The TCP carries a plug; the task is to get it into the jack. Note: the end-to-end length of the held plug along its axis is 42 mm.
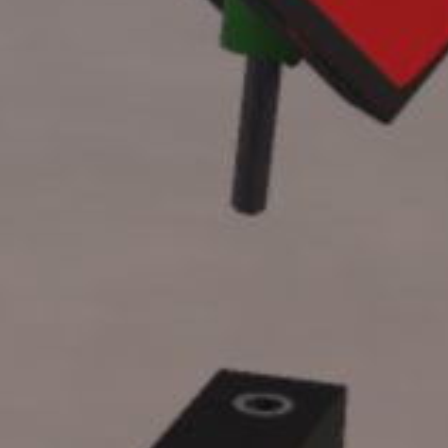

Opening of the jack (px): (263, 404)
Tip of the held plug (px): (247, 211)
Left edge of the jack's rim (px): (243, 403)
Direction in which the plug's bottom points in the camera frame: [-0.08, 0.90, 0.43]
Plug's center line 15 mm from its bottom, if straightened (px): (254, 76)
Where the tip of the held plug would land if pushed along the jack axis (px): (239, 392)

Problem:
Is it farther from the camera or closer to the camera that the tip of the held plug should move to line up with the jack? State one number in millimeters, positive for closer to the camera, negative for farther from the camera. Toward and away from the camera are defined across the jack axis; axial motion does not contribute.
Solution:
3.5

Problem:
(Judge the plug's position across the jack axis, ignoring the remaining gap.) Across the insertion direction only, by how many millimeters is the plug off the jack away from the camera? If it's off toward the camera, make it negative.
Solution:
+3.5 mm
